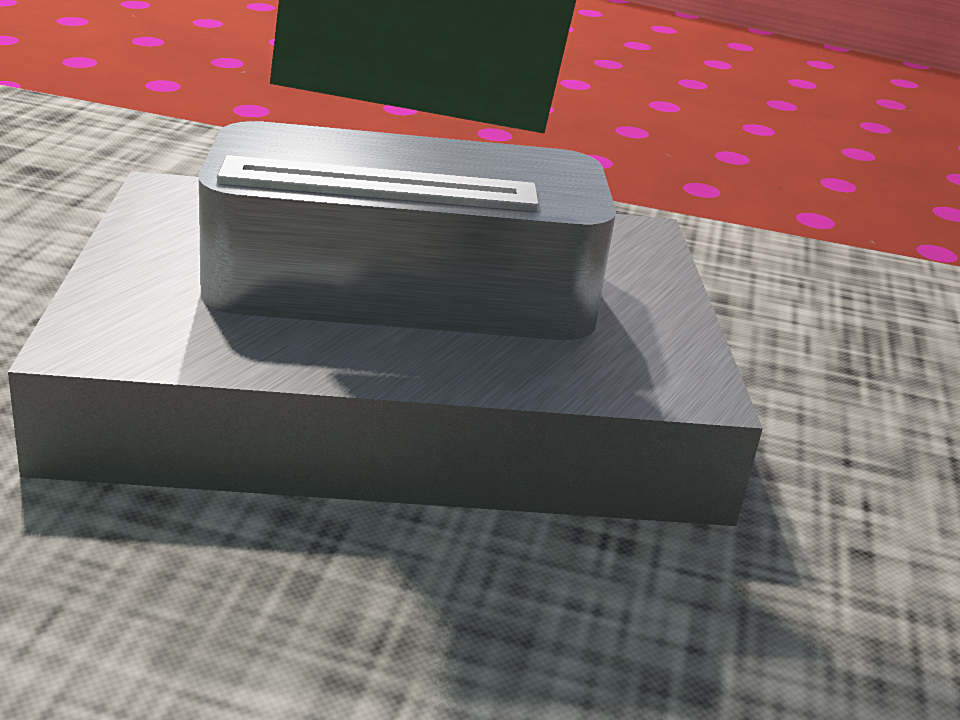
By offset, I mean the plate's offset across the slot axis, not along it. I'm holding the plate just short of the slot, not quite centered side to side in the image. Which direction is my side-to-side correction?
Leftward.

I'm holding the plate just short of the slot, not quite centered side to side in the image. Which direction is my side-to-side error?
Rightward.

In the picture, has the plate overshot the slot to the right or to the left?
It has overshot to the right.

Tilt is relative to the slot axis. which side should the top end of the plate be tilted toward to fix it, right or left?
left

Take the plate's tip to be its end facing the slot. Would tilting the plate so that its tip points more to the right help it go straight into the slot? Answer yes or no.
yes

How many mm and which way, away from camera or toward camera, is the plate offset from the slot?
1.6 mm away from the camera.

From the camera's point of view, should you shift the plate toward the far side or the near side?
The near side

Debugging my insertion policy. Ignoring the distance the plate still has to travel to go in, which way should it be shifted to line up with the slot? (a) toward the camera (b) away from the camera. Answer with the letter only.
a
